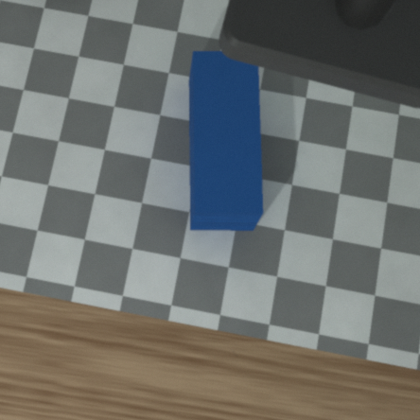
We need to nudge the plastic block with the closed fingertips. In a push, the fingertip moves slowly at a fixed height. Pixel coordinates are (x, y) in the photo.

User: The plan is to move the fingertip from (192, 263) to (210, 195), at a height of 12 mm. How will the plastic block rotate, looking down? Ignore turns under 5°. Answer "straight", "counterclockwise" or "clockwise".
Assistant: straight
